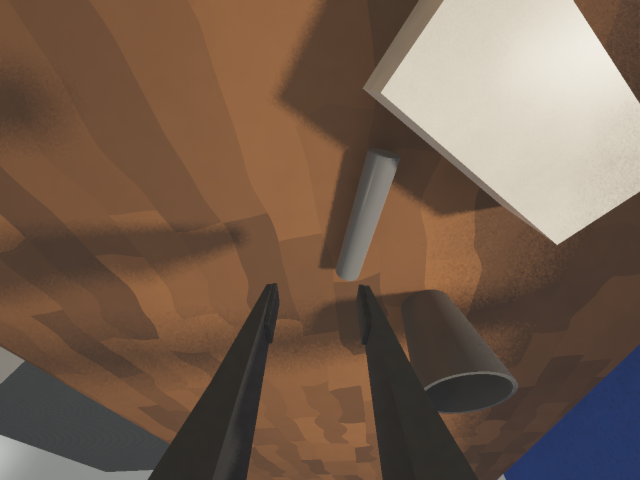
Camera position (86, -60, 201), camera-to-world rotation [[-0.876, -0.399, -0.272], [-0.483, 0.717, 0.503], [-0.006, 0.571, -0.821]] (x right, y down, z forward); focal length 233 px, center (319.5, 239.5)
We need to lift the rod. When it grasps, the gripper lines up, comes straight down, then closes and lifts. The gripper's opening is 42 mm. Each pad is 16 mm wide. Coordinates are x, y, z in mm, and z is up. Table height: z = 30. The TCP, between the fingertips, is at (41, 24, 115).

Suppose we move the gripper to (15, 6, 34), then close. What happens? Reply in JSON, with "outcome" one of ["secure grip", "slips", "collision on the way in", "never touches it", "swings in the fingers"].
{"outcome": "secure grip"}

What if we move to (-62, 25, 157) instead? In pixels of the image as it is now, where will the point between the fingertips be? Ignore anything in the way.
(492, 423)

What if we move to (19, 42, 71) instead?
(332, 273)
